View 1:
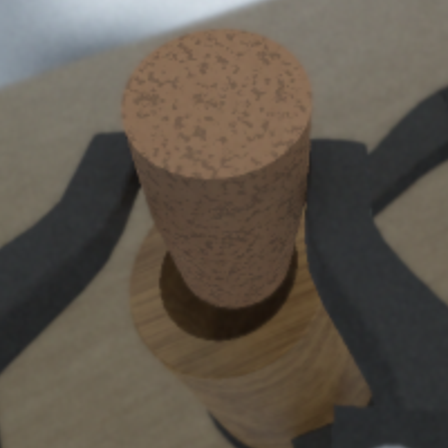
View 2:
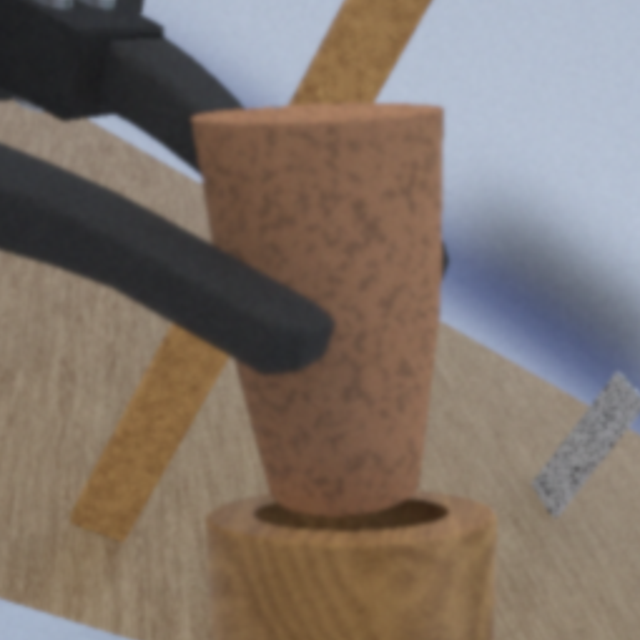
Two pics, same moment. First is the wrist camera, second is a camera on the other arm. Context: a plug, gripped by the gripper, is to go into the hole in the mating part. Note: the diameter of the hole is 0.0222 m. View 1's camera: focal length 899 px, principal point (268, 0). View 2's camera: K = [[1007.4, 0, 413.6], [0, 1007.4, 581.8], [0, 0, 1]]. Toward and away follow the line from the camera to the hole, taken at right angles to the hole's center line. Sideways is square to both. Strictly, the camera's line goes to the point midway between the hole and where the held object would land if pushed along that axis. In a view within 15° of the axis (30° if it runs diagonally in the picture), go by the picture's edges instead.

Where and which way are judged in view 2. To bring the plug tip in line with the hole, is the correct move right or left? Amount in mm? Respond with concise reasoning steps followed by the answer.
Tip at (344, 483), hole at (351, 511)
Gap along the axis ≈ 3.5 mm
Pushed straight in, it lands at (345, 515)
Its miss has a component of 6.9 px left
Scale that way ≈ 8.96 px/mm
Offset = 6.9 / 8.96 = 0.8 mm
=> right, 0.8 mm

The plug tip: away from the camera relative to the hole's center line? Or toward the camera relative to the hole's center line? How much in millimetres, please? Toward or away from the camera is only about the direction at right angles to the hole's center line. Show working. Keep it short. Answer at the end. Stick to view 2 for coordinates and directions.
View 2: tip at (344, 483), hole at (351, 511)
View 1: tip at (234, 255), hole at (227, 268)
Let g be the gap along the axis, d the offset away from view 2's camera, and s the offset to the right in view 2
s ≈ -0.8 mm
In view 2 it looks 3.1 mm out along the axis: 0.98 g + 0.19 d = 3.1
In view 1 it looks 2.0 mm across the axis (right is positive): -0.99 d + 0.17 s = 2.0
Solving: g = 3.6 mm, d = -2.2 mm
=> toward, 2.2 mm

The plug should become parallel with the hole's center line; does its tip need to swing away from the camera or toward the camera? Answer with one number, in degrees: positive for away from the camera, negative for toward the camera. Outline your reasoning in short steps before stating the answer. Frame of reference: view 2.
If it were straight, the plug would be seen about 81° from end-on
It's seen about 67° from end-on
Its back end leans 81 - 67 = 14° toward the camera, so its tip points away from the camera
=> -14
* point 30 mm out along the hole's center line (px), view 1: (156, 167)
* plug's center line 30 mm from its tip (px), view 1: (220, 133)
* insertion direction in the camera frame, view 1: [0.27, 0.65, 0.71]
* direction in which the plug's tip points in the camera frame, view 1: [0.03, 0.71, 0.70]
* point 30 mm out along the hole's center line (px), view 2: (347, 230)
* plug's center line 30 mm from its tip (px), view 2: (324, 193)
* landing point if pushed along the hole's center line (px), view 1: (241, 265)

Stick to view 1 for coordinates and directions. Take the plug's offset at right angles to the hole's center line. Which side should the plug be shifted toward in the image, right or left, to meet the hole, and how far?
Left, 2.0 mm

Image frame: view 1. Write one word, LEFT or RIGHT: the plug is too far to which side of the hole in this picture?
RIGHT
